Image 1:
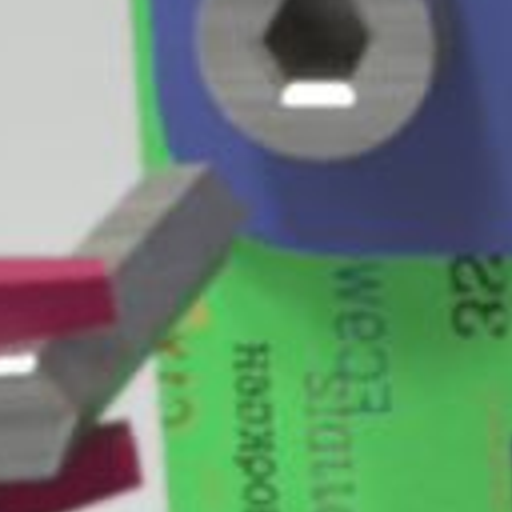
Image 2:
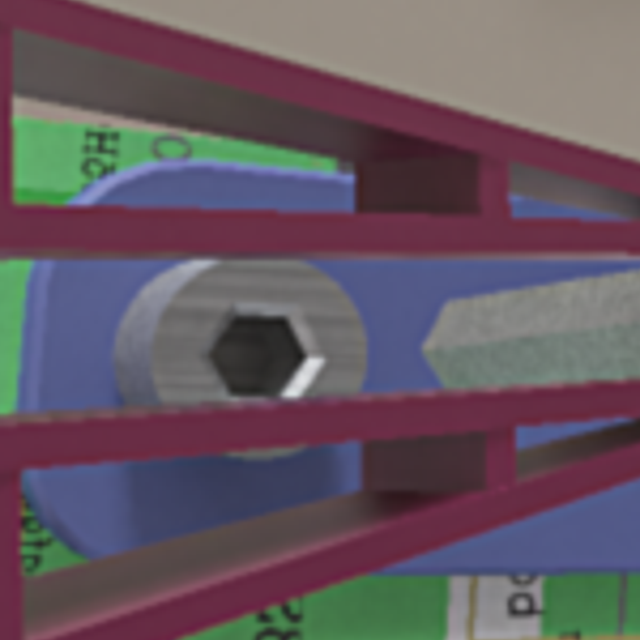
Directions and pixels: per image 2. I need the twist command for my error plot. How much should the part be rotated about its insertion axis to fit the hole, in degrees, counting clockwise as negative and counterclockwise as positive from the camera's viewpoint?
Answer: -5°

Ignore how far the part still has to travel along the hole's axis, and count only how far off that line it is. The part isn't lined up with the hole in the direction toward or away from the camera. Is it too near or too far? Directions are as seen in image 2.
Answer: Too far

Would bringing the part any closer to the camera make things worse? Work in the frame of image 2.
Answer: No

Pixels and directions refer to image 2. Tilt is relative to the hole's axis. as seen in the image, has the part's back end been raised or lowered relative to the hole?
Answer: it's been raised.

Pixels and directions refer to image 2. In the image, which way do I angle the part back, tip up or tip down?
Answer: Tip up
